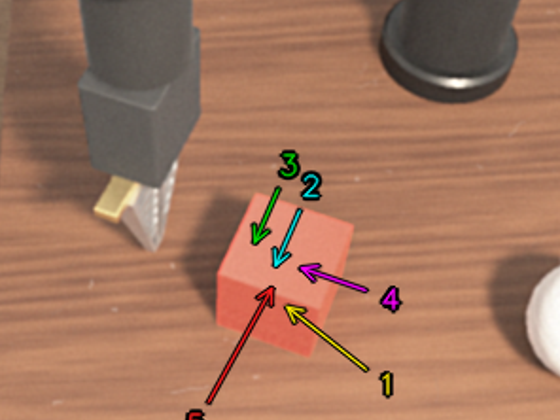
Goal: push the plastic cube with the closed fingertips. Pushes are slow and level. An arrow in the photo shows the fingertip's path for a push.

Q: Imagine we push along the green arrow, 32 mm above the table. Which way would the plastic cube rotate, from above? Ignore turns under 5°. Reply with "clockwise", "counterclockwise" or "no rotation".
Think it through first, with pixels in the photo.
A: The push goes from (278, 188) to (255, 241).
In the photo, it goes mostly down.
The center of mass is at (283, 276). Projected to the push's height, it's at (283, 271).
The push's line passes left of the center of mass.
Pushing down, left of the center of mass, turns it counterclockwise.
Answer: counterclockwise
